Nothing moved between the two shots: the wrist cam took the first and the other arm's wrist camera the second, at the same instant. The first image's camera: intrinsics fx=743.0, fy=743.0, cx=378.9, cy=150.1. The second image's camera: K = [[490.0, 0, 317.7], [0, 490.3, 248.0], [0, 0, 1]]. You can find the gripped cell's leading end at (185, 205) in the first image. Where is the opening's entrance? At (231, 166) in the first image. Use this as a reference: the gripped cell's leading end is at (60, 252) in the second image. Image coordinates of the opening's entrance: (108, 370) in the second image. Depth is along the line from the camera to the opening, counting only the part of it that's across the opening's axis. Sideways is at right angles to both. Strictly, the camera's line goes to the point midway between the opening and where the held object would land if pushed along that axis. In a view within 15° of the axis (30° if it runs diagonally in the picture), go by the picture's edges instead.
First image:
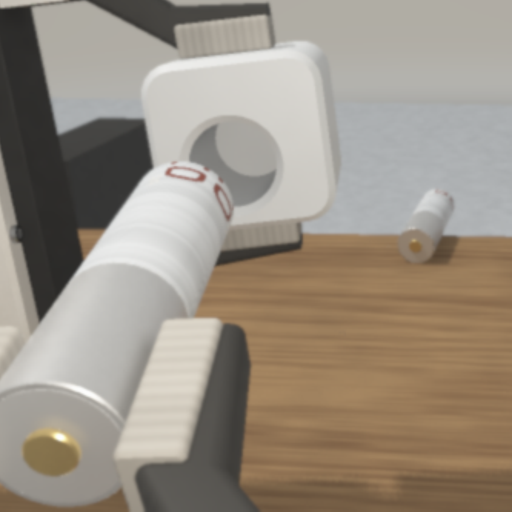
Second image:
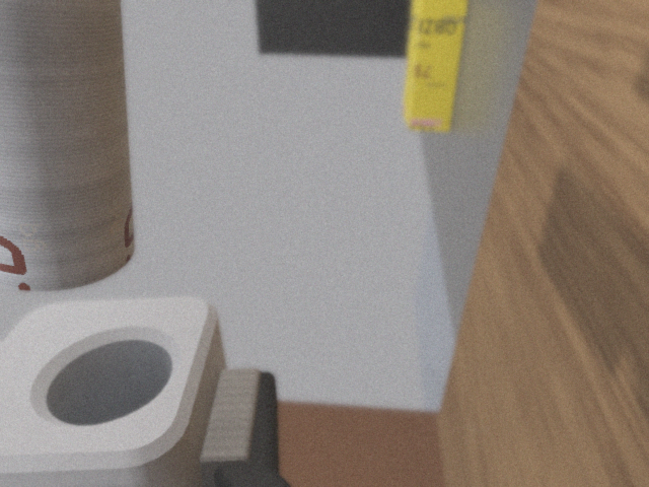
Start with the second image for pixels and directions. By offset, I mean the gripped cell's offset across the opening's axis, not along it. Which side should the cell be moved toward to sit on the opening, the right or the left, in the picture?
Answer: right
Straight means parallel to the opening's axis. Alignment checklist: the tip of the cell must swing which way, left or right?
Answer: right
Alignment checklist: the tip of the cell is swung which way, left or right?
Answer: left
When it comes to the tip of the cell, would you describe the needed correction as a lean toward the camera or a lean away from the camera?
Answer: Toward
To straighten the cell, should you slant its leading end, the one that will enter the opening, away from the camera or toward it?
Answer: toward
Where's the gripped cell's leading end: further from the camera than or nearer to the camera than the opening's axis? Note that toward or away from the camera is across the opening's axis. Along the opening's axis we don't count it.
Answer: Nearer
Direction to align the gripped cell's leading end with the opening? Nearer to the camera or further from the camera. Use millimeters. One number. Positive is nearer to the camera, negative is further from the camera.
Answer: -5.1
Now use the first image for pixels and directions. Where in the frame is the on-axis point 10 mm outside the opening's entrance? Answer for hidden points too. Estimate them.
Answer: (223, 176)
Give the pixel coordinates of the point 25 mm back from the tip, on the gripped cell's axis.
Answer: (152, 265)
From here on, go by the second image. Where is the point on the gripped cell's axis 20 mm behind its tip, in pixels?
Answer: (41, 120)
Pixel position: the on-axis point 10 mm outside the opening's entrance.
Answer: (94, 327)
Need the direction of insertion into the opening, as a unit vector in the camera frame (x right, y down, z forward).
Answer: [0.04, 0.88, 0.48]
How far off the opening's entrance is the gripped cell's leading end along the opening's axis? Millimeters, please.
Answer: 27.9 mm
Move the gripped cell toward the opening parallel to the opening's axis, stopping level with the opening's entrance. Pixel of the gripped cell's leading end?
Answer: (107, 389)
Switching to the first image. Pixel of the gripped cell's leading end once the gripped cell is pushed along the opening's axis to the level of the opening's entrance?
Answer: (212, 174)
